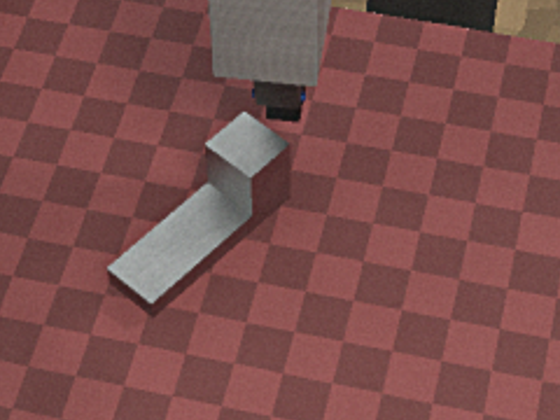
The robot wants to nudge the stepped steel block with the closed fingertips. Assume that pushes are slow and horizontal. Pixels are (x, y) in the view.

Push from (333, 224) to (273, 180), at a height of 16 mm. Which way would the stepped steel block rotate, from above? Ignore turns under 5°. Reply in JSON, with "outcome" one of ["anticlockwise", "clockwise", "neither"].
{"outcome": "anticlockwise"}
